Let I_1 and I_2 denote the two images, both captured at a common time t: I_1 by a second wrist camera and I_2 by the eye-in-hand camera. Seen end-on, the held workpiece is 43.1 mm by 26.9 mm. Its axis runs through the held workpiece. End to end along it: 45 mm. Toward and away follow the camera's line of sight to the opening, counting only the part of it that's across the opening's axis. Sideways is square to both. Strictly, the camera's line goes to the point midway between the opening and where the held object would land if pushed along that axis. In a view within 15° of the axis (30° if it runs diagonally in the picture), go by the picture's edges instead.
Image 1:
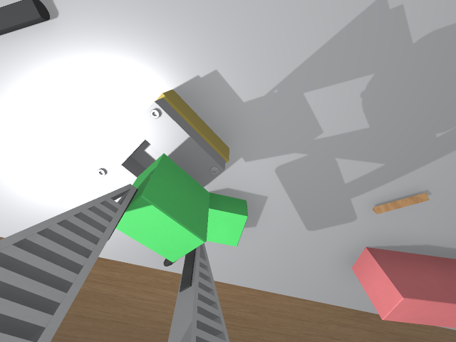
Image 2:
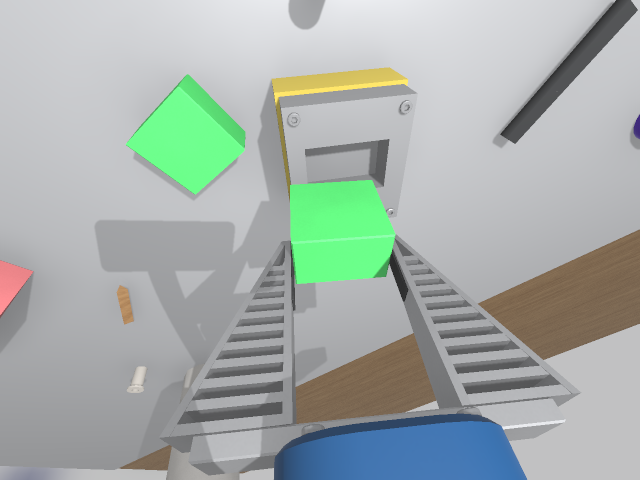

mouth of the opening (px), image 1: (157, 173)
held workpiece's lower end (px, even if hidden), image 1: (175, 184)
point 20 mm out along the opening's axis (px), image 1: (148, 187)
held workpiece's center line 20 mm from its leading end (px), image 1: (169, 202)
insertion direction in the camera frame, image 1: [0.02, -0.46, 0.89]
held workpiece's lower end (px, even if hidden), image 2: (330, 202)
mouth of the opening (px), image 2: (347, 169)
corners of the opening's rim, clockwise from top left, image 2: (304, 149), (389, 139), (383, 186), (308, 197)
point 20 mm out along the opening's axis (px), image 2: (356, 188)
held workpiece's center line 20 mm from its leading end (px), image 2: (335, 225)
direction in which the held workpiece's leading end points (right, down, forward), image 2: [-0.09, -0.67, 0.73]
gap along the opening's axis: 14 mm
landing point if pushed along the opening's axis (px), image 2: (326, 189)
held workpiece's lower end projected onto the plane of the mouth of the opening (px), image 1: (179, 175)
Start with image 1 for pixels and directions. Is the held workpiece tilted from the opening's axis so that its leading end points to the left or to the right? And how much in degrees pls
4 deg left
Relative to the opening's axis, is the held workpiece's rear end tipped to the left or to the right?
right
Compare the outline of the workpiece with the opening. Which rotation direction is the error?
Clockwise
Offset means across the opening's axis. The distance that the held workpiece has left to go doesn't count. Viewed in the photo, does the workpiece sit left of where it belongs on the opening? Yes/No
No
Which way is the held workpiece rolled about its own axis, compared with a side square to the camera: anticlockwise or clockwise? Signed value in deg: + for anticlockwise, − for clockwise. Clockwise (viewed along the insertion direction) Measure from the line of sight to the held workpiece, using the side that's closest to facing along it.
-27
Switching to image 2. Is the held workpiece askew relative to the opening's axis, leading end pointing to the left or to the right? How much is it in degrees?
4 deg right
